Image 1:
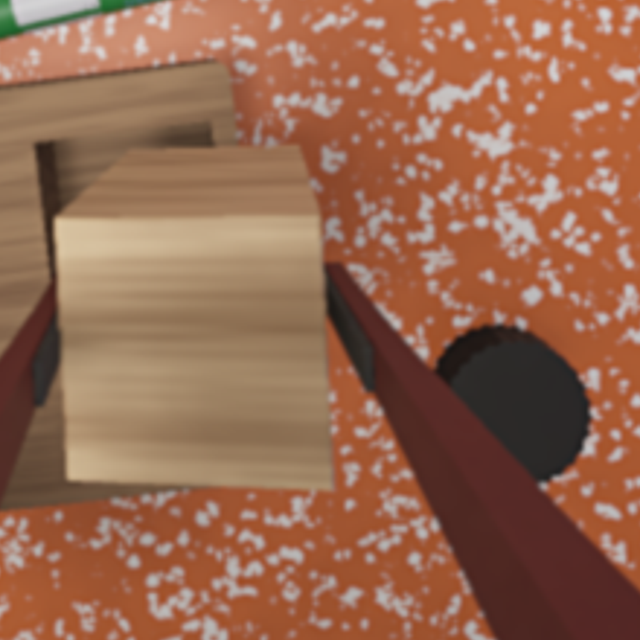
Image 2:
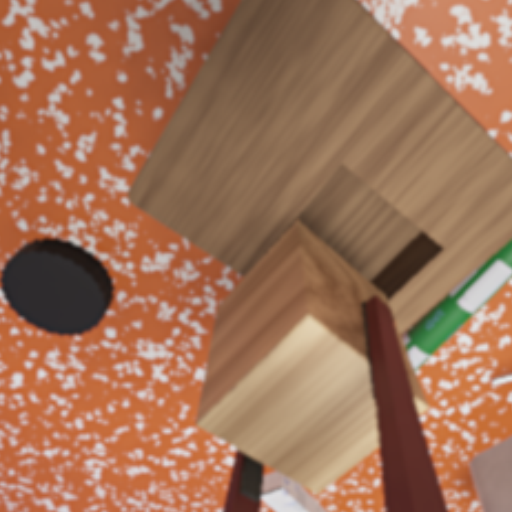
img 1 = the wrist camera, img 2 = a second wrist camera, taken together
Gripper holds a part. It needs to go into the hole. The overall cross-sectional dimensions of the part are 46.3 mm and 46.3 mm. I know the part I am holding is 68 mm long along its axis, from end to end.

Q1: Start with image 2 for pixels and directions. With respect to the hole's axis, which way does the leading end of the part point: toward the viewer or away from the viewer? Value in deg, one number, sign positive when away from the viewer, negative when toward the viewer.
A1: 5
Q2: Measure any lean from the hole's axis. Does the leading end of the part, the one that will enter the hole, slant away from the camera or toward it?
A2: away
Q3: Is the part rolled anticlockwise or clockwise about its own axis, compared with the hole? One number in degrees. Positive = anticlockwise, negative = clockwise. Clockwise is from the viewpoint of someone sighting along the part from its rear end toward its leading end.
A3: -4
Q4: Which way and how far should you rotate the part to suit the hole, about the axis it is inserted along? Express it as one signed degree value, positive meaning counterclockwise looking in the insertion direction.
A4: +4°
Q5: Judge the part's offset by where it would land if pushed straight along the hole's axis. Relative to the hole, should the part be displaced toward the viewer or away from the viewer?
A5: Toward the viewer
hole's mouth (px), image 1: x=132, y=220
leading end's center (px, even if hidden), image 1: x=217, y=231
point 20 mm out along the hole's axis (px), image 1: x=126, y=242
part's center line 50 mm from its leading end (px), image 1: x=200, y=307
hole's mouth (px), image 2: x=349, y=257
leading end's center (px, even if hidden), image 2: x=302, y=300
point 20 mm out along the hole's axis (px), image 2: x=351, y=285
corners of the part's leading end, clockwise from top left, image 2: x=297, y=221, x=383, y=295, x=305, y=366, x=219, y=305
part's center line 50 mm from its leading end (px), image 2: x=309, y=377
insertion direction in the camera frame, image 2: [0.00, -0.62, 0.78]
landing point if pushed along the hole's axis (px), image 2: x=302, y=291
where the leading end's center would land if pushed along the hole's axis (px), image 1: x=216, y=225
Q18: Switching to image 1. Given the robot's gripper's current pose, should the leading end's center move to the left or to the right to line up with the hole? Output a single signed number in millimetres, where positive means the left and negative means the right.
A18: 23.7
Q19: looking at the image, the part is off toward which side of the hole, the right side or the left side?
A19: the right side
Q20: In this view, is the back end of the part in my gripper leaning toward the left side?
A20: Yes
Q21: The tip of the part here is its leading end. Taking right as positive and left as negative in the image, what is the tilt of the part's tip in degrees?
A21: 7°
